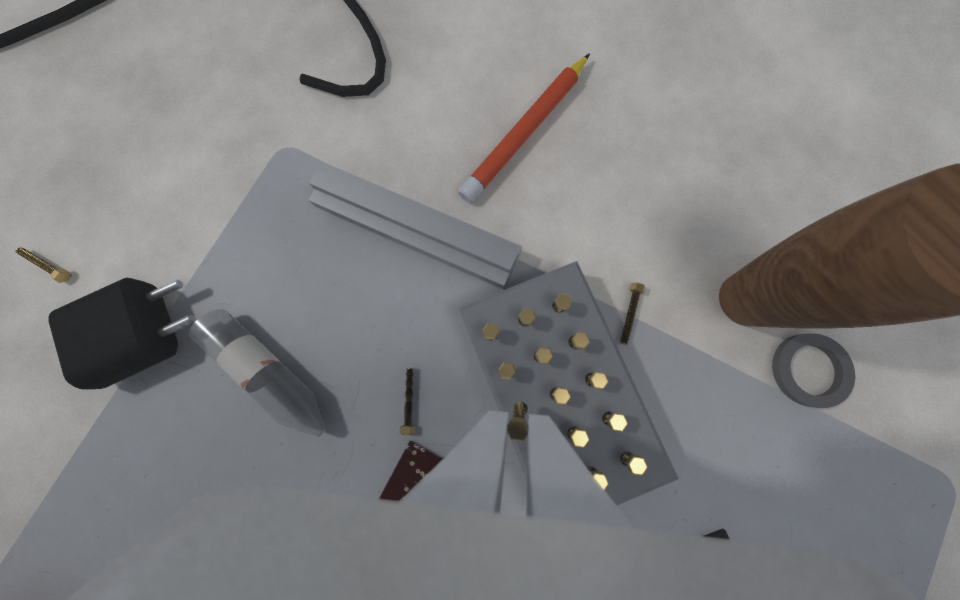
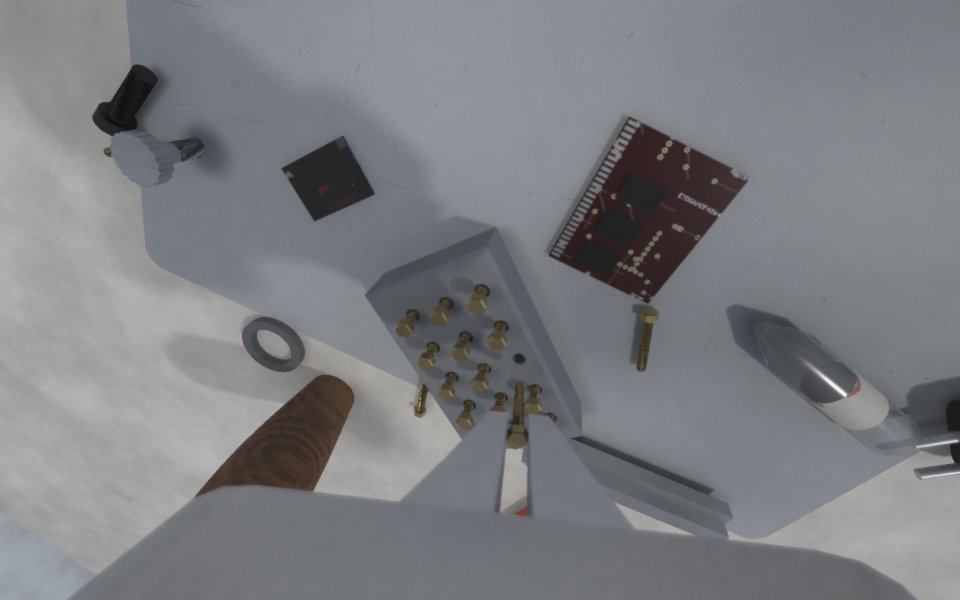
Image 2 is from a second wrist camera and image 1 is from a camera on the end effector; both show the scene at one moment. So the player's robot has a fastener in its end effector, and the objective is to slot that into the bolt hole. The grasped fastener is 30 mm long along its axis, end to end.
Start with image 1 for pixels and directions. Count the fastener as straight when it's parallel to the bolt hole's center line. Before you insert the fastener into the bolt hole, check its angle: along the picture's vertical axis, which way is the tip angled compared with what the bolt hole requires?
Up
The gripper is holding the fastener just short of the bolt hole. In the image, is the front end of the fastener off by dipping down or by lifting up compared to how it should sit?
up
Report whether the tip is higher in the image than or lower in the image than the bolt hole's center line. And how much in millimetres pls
higher, 1.9 mm
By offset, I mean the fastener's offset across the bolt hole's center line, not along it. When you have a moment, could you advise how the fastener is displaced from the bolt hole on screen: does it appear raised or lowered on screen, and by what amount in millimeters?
Raised, 1.9 mm
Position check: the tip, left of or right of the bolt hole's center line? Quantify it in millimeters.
left, 2.0 mm
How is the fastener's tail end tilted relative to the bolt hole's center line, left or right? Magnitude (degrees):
left, 5°
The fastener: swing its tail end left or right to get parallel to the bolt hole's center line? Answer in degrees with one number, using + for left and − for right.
-5
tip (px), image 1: [519, 407]
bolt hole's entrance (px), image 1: [521, 409]
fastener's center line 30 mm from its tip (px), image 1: [517, 430]
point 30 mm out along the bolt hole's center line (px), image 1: [528, 417]
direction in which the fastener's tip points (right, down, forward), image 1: [0.11, 0.03, 0.99]
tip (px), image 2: [520, 385]
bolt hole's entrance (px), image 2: [518, 359]
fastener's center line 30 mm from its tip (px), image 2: [517, 440]
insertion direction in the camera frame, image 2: [0.19, -0.50, 0.85]
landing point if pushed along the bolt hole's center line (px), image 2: [523, 363]
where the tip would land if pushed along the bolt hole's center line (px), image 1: [517, 404]
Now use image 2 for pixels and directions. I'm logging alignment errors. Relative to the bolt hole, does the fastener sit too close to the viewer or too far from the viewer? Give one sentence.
It sits too far from the viewer.
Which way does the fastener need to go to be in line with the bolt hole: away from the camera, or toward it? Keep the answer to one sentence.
It needs to go toward the camera.
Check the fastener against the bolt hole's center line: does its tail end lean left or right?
right
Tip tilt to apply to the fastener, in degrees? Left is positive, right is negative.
-3°
